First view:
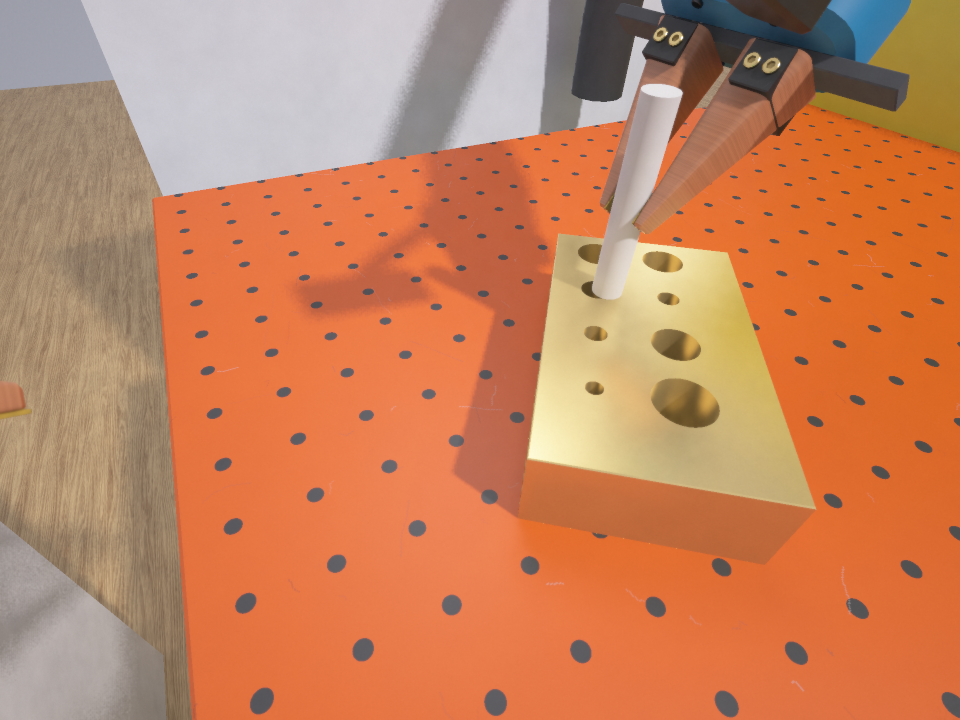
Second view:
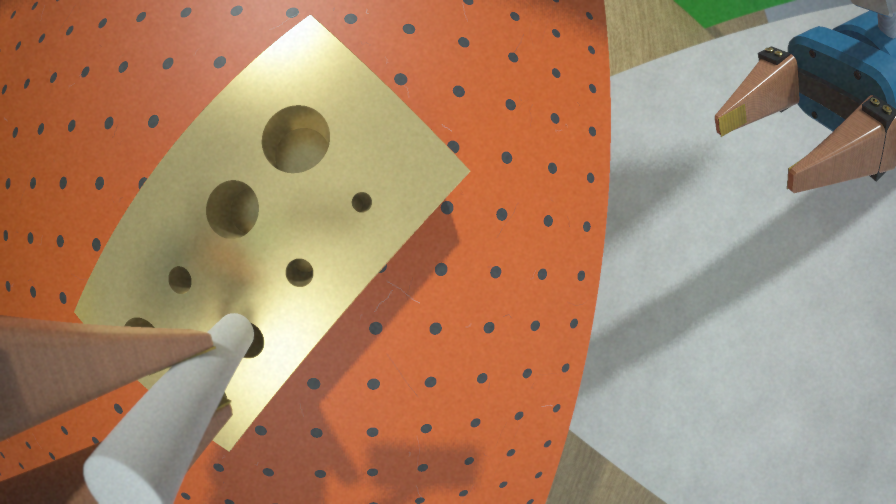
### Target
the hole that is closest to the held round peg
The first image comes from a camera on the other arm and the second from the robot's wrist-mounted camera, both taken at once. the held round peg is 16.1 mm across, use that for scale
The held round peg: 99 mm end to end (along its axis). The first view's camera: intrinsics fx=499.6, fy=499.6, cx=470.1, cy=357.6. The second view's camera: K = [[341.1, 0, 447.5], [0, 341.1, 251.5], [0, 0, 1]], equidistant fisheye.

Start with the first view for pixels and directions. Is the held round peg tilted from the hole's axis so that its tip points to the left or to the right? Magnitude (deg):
Left, 1°

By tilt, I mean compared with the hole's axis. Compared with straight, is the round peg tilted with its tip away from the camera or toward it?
It's tilted with its tip away from the camera.

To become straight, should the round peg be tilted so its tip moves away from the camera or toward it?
It should be tilted so its tip moves toward the camera.

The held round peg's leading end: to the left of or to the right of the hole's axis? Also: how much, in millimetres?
Right, 5.3 mm

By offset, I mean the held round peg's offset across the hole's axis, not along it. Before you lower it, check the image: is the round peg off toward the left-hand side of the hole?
No

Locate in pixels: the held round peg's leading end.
(606, 290)

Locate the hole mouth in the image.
(596, 289)

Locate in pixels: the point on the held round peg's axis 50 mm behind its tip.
(630, 204)

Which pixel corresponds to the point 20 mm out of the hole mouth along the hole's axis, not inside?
(604, 257)

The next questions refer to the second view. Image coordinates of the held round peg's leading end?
(235, 332)

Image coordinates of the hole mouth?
(245, 340)

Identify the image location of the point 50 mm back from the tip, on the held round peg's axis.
(198, 381)

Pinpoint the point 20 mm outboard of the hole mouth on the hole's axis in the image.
(234, 359)

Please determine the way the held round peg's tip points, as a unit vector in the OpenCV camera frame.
[-0.36, -0.05, 0.93]

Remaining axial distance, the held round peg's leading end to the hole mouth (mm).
0.6 mm

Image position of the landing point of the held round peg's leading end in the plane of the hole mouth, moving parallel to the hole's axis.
(236, 331)

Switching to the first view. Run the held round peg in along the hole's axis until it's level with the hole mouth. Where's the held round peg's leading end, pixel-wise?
(606, 291)

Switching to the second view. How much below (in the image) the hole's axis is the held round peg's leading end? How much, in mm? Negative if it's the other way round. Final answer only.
-3.8

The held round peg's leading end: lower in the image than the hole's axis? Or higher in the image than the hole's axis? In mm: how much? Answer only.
Higher, 3.8 mm
